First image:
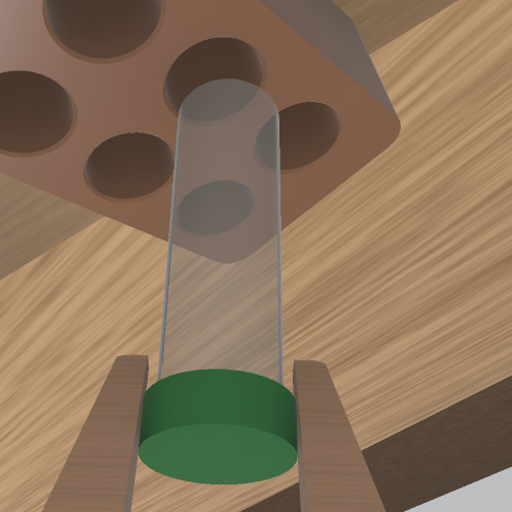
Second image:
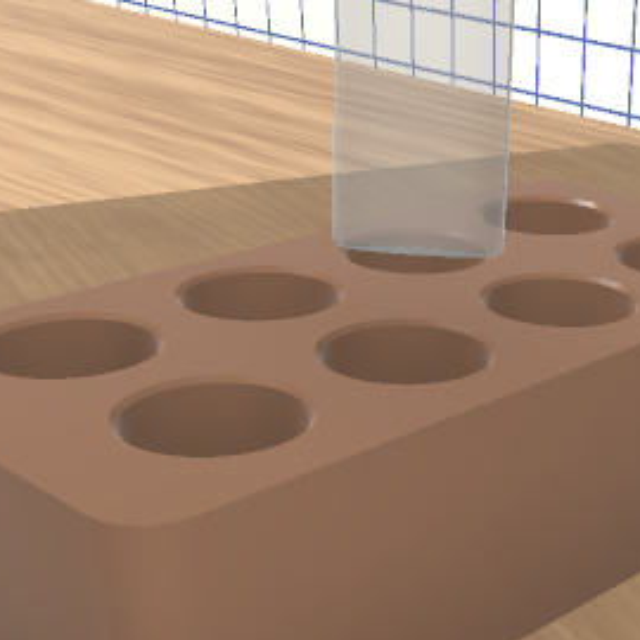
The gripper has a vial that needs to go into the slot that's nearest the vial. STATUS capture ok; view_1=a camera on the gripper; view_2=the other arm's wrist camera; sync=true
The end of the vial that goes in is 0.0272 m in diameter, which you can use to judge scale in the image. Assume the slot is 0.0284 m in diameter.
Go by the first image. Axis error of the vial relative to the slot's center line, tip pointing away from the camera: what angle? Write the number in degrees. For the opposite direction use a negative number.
6

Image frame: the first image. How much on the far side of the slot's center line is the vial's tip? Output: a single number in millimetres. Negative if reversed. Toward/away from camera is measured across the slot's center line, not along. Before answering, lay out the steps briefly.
The first image: tip at [228, 119], slot at [215, 84]
The second image: tip at [418, 251], slot at [406, 349]
Let g be the gap along the axis, d the offset away from the first image's camera, and s the offset to the right in the first image
s ≈ 0.6 mm
In the first image it looks 9.5 mm out along the axis: 0.68 g + 0.74 d = 9.5
In the second image it looks 15.4 mm out along the axis: 0.93 g - 0.07 d - 0.35 s = 15.4
Solving: g = 16.6 mm, d = -2.4 mm
Answer: -2.4

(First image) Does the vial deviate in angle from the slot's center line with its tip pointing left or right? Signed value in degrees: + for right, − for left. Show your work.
Tip at [228, 119]
50 mm back along its center line: [223, 267]
If it were straight, that would be at [276, 268]
The difference has a component of 49.4 px left
At about 4.2 px/mm, that's 49.4 / 4.2 = 11.8 mm
Its back end leans asin(11.8 / 50) = 14° that way, so its tip points right
Answer: 14
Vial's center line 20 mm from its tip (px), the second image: [422, 118]
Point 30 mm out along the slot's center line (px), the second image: [401, 164]
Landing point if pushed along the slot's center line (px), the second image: [421, 349]
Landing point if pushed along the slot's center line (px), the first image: [215, 76]
